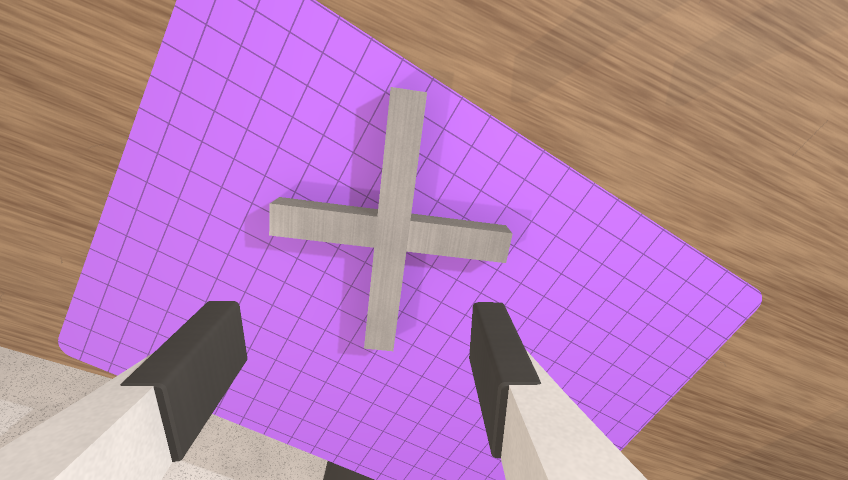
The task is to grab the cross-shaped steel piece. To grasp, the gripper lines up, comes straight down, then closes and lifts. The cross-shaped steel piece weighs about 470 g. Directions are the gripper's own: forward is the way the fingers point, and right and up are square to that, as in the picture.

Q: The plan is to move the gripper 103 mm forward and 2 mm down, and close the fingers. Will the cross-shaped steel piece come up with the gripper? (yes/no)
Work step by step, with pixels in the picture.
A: Open fingertips: (325, 227) and (441, 228)
Their height above the table: 7 mm
Way in: a finger hits the cross-shaped steel piece at (318, 214).
Answer: no
